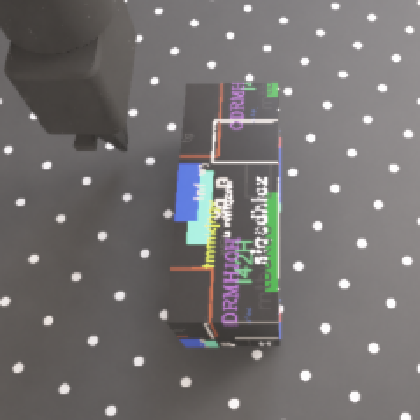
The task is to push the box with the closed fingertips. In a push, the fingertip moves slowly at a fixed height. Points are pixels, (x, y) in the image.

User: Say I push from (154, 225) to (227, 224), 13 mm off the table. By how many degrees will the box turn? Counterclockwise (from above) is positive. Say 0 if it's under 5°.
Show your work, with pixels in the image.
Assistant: In the image, it goes mostly right.
The center of mass is at (232, 212). Projected to the push's height, it's at (234, 222).
The push's line passes through the center of mass.
Pushing right, through the center of mass, slides it with almost no turn.
Answer: 0
